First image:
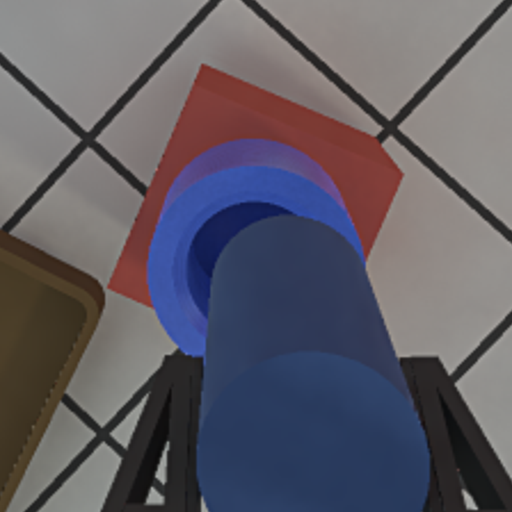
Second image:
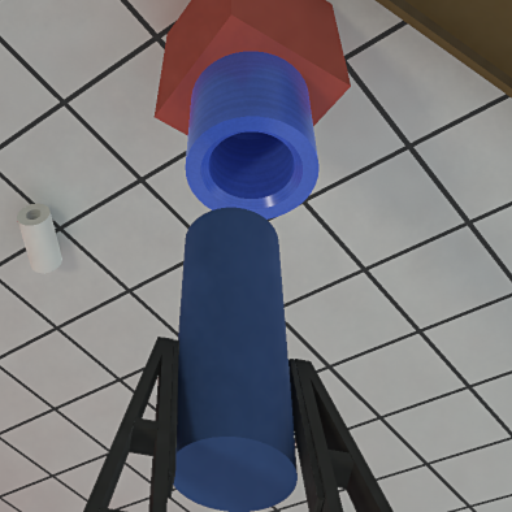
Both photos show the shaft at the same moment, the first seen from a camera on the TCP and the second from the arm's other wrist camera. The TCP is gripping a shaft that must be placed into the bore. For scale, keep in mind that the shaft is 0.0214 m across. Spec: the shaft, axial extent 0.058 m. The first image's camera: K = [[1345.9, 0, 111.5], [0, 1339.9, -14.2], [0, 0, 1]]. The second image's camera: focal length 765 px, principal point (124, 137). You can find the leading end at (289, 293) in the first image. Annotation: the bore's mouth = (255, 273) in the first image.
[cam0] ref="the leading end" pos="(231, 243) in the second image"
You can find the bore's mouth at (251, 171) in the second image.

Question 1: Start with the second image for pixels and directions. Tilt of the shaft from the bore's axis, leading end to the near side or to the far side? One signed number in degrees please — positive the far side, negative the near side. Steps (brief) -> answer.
If it were straight, the shaft would be seen about 43° from end-on
It's seen about 41° from end-on
Its back end leans 43 - 41 = 2° to the near side, so its leading end points to the far side
Final answer: +2
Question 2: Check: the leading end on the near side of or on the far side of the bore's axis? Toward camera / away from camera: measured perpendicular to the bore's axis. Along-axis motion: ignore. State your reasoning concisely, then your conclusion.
The second image: leading end at (231, 243), bore at (251, 171)
The first image: leading end at (289, 293), bore at (255, 273)
Let g be the gap along the axis, d the offset away from the second image's camera, and s the offset to the right in the second image
s ≈ -4.9 mm
In the second image it looks 16.6 mm out along the axis: 0.61 g + 0.79 d + 0.02 s = 16.6
In the first image it looks 2.7 mm out along the axis: 0.22 g - 0.96 d + 0.16 s = 2.7
Solving: g = 24.7 mm, d = 2.0 mm
Final answer: far side
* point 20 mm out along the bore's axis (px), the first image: (257, 306)
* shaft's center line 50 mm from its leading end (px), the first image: (307, 431)
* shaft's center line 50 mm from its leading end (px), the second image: (232, 432)
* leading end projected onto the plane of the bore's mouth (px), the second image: (232, 177)
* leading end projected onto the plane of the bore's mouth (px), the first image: (283, 254)
